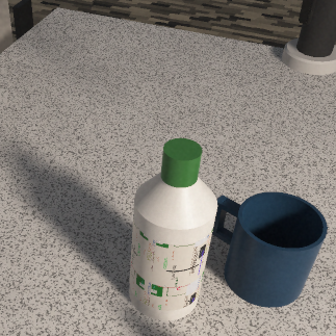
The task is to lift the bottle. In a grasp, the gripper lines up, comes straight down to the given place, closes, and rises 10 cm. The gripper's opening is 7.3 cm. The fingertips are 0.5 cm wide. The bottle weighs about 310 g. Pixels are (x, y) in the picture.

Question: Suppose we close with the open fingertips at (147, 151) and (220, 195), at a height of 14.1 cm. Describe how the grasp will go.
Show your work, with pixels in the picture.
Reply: Way in: clear.
The fingers overlap it by 2.3 cm from their tips.
Width at the pads: 2.7 cm
Once gripped, the pads press on it about 10° from head-on.
Weight: about 310 g
Center of mass: (170, 243), 0.4 cm horizontally from the middle of where it's gripped
The pads can hold that.
Answer: It's held firmly, and lifts cleanly.
